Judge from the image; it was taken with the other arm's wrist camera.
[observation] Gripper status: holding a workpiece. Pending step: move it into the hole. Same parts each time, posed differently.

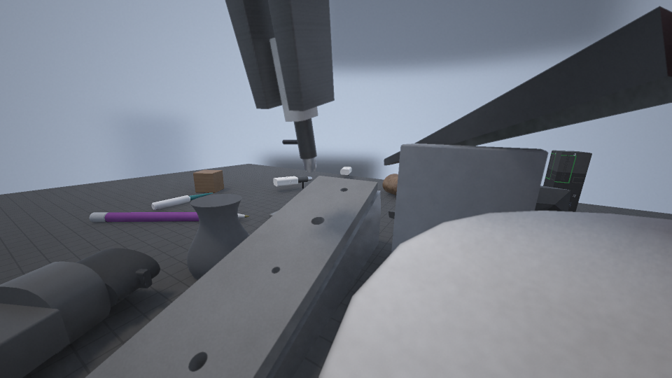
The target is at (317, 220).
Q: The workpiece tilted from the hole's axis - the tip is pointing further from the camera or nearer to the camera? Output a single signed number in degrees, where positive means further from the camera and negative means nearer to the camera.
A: -3.2
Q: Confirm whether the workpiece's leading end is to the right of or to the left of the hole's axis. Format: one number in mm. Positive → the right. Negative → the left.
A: +1
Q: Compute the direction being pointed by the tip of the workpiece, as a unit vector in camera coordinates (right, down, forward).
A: [0.10, 0.90, 0.42]
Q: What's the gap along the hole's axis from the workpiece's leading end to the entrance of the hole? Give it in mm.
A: 26 mm

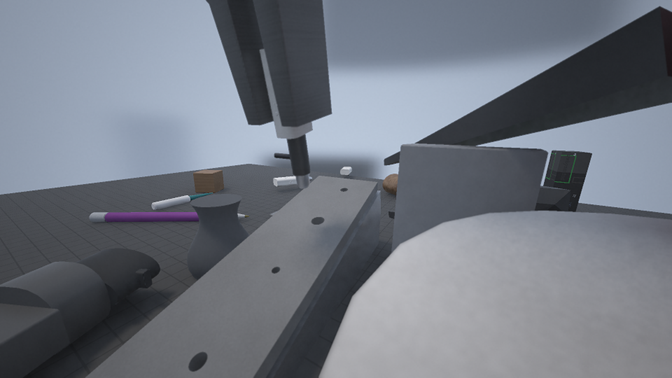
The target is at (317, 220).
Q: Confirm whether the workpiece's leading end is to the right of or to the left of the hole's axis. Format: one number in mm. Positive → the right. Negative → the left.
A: -4
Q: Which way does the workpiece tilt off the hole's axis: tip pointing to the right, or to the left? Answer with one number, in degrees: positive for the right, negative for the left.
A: -1.4
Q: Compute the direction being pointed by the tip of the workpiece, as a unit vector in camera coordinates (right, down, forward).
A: [0.07, 0.88, 0.47]
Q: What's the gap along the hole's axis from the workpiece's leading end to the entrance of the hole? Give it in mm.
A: 22 mm

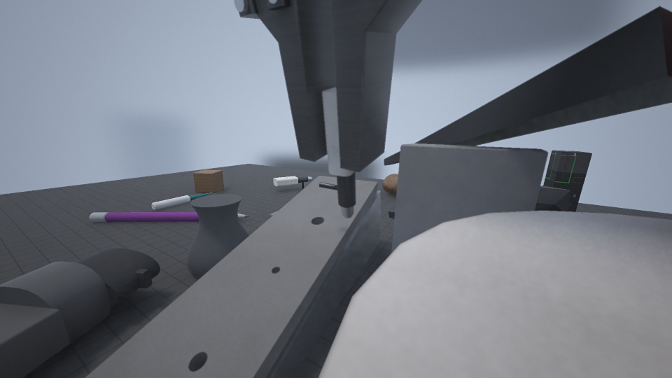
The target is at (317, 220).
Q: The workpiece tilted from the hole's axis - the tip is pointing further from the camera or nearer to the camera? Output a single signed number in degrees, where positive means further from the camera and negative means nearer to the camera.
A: +2.6
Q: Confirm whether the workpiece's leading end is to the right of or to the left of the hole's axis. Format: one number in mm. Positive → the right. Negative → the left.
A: +15
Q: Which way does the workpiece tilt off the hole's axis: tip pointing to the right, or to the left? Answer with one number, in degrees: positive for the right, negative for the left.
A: -2.0
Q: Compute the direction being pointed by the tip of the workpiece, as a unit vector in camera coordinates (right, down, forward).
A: [0.06, 0.86, 0.51]
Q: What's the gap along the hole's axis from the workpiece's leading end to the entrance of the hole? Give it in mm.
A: 8 mm

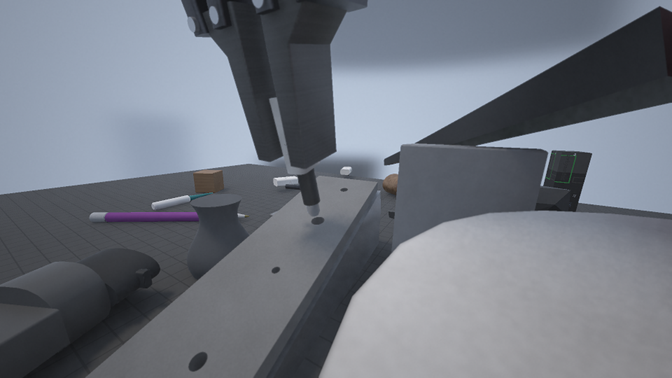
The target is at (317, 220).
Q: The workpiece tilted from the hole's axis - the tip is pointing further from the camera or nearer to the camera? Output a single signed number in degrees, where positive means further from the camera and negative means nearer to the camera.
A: -1.8
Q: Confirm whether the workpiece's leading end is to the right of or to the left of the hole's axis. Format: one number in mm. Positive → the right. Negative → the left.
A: -1
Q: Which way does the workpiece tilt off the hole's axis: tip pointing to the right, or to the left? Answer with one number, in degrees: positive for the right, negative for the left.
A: +1.9
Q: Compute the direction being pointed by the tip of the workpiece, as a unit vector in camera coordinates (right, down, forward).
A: [0.14, 0.89, 0.44]
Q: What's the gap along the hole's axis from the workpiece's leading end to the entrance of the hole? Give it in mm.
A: 7 mm

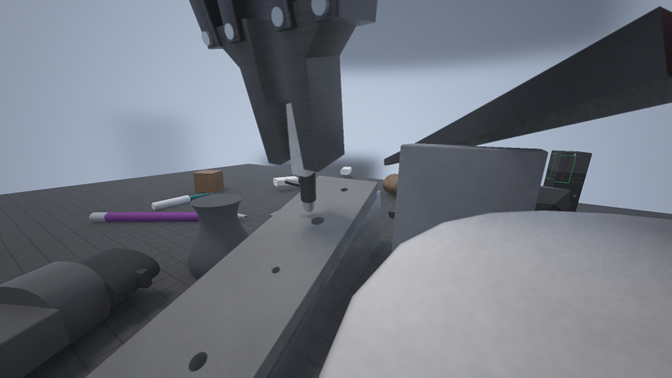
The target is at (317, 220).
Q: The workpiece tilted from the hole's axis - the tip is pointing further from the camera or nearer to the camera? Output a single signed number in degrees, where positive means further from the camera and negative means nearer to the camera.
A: +5.6
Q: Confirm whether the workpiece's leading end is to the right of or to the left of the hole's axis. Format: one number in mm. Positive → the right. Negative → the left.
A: -4
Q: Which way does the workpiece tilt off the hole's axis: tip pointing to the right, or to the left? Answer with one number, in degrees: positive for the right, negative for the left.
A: -6.5
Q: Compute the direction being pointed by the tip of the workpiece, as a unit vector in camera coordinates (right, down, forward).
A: [-0.03, 0.85, 0.53]
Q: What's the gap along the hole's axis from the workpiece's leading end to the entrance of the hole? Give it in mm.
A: 4 mm

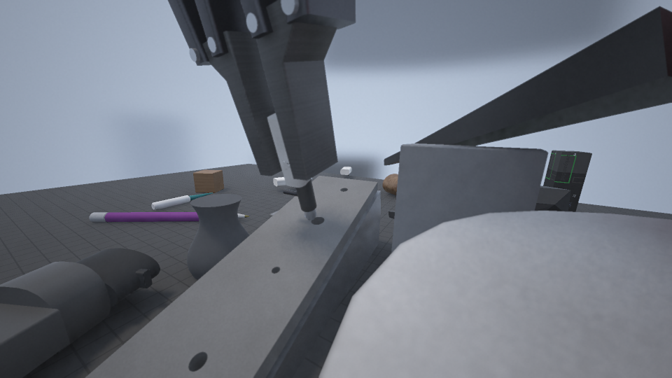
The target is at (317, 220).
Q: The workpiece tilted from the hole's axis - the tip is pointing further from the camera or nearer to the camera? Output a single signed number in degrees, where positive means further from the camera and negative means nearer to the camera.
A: +6.5
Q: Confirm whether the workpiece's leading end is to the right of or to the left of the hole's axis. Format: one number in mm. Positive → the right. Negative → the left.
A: -3
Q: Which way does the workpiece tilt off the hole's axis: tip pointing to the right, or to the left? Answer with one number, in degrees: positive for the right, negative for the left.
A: +2.0
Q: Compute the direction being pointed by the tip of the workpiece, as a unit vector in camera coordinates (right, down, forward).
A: [0.11, 0.82, 0.57]
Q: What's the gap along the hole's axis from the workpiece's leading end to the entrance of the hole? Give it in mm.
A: 1 mm

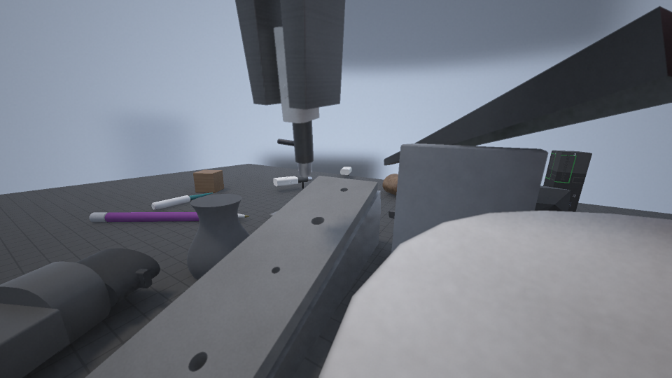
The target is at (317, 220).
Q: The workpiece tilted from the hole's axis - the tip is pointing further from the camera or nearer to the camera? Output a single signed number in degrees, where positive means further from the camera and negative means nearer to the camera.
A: 0.0
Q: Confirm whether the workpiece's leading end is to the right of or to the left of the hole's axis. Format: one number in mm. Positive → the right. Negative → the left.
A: -2
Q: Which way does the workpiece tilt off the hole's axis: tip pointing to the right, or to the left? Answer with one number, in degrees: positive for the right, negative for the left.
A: -5.9
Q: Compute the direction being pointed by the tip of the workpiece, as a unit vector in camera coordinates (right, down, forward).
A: [0.00, 0.89, 0.45]
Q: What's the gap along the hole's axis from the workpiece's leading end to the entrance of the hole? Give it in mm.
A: 28 mm

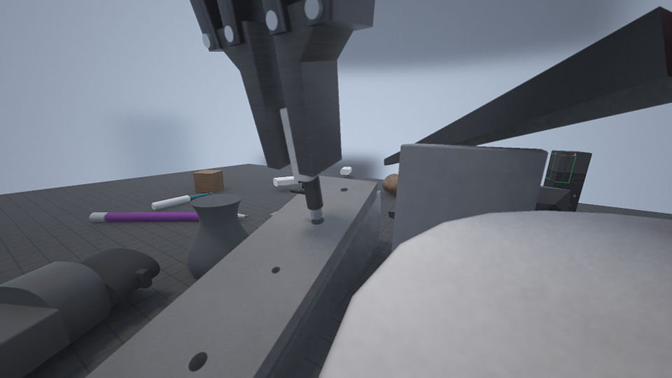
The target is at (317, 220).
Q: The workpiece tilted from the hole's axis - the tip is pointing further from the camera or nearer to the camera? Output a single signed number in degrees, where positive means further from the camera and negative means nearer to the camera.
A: 0.0
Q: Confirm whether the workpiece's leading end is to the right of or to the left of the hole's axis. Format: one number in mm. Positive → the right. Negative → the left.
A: 0
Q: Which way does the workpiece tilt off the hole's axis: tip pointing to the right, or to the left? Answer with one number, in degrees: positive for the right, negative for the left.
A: 0.0
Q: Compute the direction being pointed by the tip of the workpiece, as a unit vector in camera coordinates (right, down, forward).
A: [0.10, 0.88, 0.47]
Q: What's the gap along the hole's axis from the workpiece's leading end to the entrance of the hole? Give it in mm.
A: 2 mm
